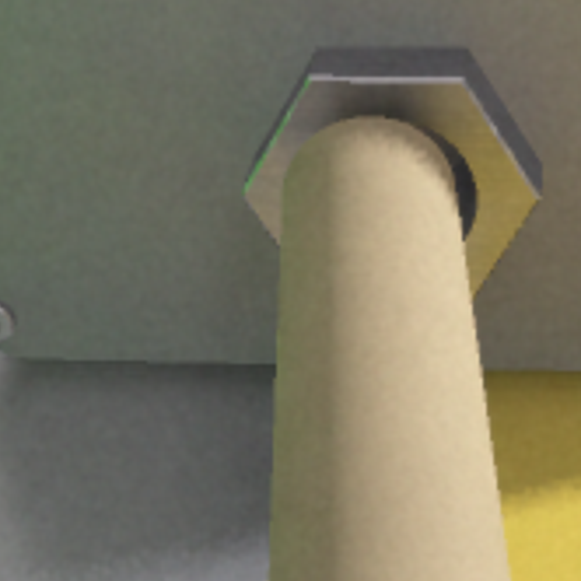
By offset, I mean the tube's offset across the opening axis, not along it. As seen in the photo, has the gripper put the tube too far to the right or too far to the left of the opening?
It has put it too far to the left.
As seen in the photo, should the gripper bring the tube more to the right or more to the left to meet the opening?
It should bring it more to the right.
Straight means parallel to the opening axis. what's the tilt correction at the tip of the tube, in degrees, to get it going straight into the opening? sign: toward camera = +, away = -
+2°
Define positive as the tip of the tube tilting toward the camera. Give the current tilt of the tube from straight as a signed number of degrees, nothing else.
-2
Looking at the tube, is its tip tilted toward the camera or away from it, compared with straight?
away
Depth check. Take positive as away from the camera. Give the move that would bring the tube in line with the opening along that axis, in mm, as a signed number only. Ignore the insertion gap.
+3
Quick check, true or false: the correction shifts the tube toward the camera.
False
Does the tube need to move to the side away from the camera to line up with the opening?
Yes
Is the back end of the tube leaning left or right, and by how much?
Right, 7°
